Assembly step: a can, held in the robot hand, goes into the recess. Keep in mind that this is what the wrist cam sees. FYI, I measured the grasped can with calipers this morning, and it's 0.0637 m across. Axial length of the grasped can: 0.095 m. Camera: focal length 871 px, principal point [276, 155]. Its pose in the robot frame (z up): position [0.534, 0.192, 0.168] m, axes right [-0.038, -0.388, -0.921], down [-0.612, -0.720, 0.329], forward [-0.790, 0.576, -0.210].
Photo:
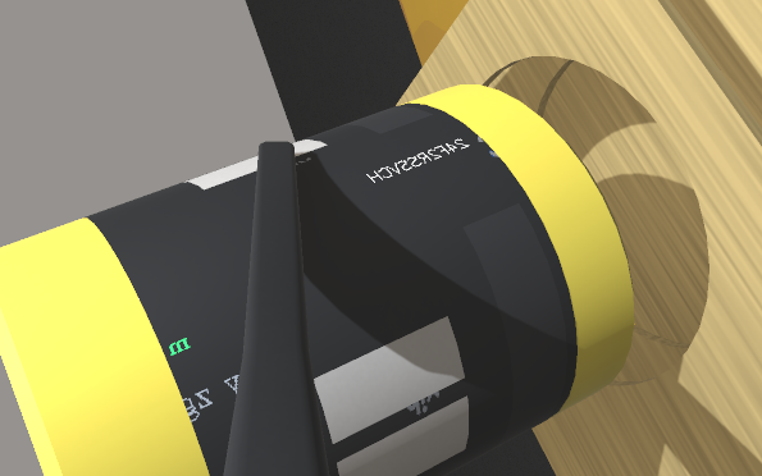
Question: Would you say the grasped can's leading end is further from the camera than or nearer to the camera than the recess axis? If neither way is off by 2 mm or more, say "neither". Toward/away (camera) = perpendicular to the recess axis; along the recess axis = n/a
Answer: neither
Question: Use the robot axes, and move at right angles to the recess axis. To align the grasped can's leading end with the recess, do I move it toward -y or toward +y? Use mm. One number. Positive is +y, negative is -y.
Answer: -0.3
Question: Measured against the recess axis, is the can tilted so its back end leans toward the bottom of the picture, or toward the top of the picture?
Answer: Down
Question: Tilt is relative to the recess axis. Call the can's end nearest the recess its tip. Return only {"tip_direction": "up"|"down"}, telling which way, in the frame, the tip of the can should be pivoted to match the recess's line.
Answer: {"tip_direction": "down"}
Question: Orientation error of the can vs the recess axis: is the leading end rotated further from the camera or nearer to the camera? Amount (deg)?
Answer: Nearer, 4°
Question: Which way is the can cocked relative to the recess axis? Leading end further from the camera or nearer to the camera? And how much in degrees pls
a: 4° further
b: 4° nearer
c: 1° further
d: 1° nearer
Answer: b
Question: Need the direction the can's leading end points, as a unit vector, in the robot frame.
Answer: [-0.12, 0.09, -0.99]
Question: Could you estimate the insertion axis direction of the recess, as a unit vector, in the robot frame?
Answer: [-0.22, 0.05, -0.97]
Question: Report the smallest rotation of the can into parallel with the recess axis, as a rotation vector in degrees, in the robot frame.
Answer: [-2, 6, 1]
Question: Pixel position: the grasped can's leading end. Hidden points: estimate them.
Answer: [513, 237]
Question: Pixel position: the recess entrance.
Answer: [561, 221]
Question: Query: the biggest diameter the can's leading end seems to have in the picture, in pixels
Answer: 313 px
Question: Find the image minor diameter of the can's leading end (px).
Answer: 171 px
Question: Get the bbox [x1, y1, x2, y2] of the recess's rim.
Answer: [455, 56, 708, 384]
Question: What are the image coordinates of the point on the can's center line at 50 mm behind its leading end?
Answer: [288, 337]
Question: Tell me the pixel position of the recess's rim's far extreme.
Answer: [470, 252]
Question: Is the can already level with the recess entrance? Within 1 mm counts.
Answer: No
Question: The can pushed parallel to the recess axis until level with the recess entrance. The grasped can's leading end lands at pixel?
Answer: [559, 221]
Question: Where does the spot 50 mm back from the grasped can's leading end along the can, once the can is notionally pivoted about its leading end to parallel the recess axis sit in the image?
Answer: [288, 313]
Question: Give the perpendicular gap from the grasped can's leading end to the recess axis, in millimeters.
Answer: 0.3 mm
